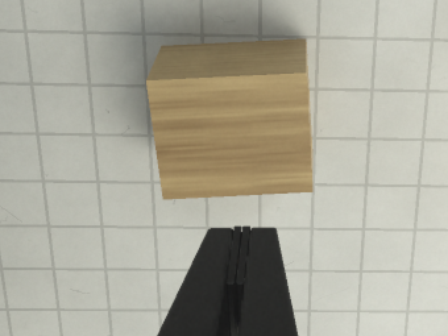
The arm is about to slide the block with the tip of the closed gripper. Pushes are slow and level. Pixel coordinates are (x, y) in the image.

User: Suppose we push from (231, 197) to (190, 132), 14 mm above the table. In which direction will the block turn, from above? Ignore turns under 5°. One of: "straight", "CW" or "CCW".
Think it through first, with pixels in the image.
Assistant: In the image, it goes mostly up.
The center of mass is at (236, 117).
The push's line passes left of the center of mass.
Pushing up, left of the center of mass, turns it clockwise.
Answer: CW
